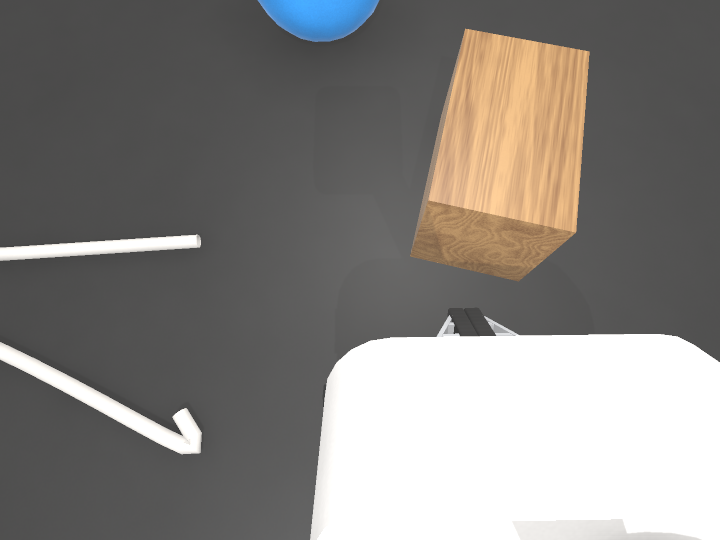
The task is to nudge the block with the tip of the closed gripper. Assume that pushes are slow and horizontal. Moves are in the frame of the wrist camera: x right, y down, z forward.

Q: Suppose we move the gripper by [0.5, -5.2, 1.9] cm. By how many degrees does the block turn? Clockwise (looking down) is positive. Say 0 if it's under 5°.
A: 6

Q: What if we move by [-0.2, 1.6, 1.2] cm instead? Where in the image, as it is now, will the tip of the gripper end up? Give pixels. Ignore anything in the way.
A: [450, 358]

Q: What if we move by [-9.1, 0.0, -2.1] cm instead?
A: [217, 334]

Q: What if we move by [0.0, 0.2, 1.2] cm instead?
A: [454, 326]

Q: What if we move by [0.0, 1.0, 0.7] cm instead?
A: [457, 347]

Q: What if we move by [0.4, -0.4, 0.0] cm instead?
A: [472, 317]
